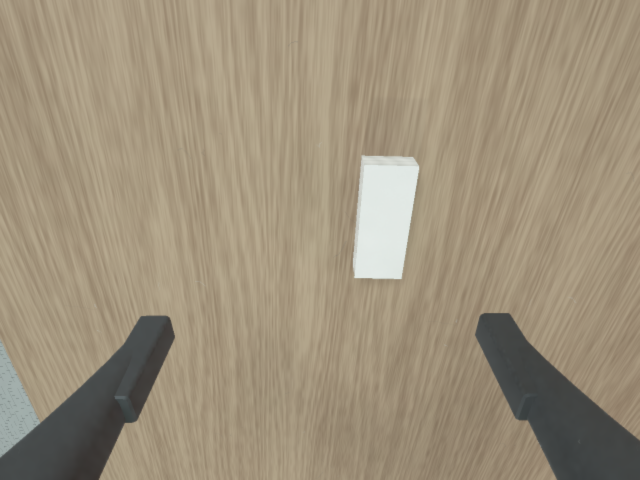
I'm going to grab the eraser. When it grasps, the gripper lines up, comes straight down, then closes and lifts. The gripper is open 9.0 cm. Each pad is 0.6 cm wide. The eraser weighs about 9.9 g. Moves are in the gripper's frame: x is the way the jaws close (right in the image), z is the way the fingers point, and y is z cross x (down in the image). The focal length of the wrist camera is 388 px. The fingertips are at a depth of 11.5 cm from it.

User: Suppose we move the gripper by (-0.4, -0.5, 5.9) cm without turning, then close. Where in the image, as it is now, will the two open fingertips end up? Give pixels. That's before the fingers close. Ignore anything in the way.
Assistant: (207, 221) and (420, 219)

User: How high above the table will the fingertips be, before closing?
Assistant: 0.6 cm

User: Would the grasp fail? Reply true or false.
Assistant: false
